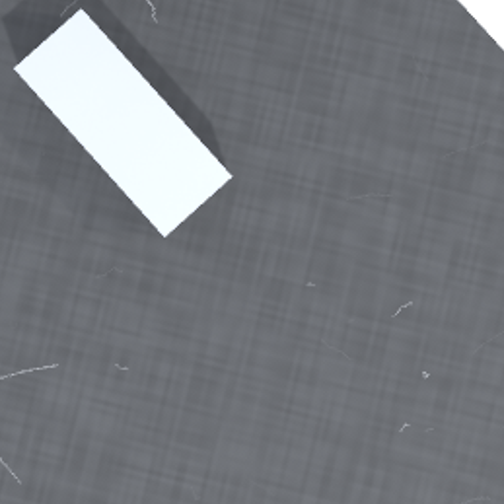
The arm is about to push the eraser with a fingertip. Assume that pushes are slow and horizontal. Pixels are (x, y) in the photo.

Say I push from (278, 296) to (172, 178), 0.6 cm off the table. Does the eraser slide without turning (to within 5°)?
Yes.
